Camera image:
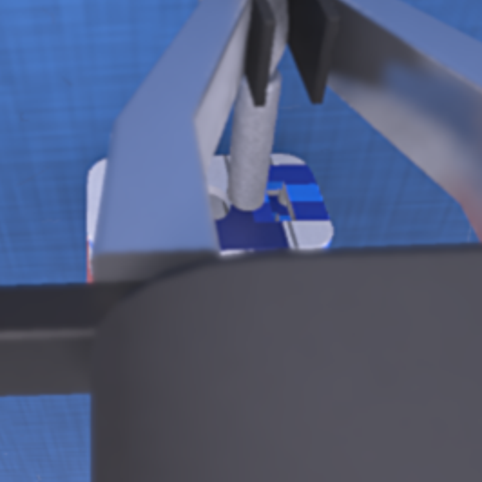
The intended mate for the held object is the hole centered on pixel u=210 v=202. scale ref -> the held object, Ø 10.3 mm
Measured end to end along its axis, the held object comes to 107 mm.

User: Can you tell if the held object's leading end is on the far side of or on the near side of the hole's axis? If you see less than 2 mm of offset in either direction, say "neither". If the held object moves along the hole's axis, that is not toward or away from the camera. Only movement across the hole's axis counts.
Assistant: Far side
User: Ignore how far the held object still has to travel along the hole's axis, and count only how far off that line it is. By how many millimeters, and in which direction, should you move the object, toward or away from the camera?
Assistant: 3.3 mm toward the camera
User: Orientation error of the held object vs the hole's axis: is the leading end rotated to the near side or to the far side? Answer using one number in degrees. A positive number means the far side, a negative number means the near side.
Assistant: 2
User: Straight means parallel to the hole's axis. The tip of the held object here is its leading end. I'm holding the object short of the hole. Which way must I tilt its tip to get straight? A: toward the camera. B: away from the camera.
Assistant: A
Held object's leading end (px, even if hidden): (245, 196)
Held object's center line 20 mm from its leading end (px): (250, 149)
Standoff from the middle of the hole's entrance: 1.8 mm
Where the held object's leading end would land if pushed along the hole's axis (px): (244, 200)
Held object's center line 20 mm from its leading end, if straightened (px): (252, 148)
